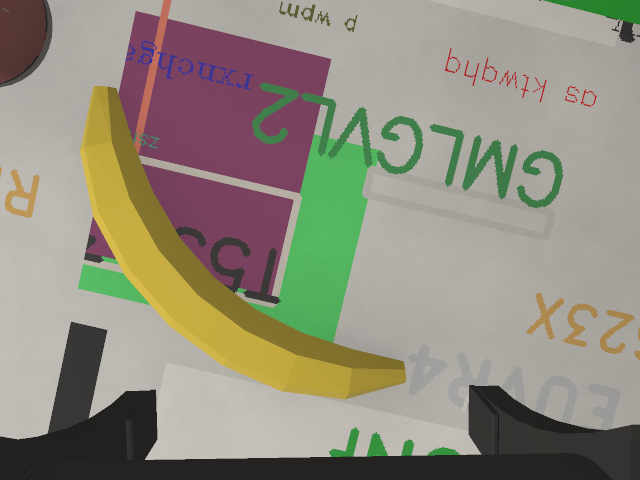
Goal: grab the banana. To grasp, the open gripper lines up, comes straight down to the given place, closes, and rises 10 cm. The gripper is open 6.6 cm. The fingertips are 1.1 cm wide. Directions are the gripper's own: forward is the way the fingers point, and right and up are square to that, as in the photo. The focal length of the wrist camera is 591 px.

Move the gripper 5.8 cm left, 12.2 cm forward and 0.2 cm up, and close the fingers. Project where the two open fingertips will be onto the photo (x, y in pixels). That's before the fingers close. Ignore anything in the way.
[92, 301] and [251, 299]

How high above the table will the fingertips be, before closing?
1.5 cm

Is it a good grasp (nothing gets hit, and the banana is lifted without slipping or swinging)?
No.
